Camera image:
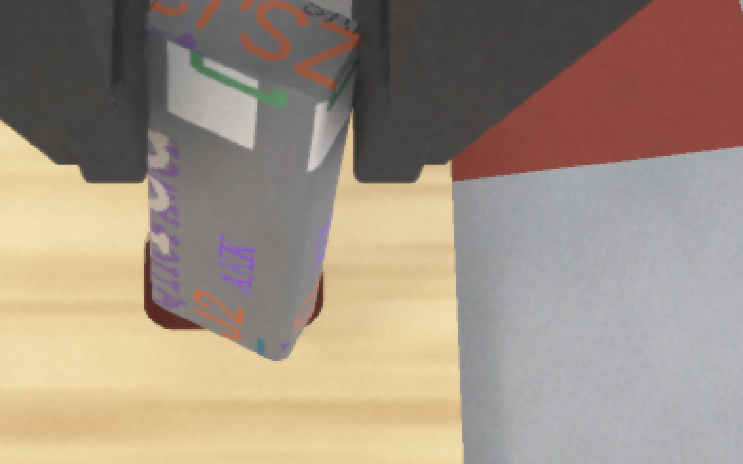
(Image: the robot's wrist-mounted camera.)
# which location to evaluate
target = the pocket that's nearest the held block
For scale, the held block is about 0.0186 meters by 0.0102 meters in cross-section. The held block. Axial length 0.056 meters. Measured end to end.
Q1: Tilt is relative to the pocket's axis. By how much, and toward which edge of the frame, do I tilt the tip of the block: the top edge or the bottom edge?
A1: 14° toward the top edge
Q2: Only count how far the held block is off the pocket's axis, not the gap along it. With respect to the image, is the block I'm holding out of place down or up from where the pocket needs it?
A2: down
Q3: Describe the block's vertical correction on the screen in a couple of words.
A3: Move it up
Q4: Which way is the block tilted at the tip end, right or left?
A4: Left
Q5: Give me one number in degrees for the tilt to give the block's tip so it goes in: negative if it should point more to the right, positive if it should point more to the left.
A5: -3°
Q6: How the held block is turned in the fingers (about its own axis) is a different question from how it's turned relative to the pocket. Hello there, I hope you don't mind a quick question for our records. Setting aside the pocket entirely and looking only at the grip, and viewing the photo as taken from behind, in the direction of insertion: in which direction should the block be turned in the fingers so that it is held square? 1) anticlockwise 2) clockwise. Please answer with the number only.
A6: 1
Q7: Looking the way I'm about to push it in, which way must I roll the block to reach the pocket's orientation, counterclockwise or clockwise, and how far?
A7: Counterclockwise, 27°.
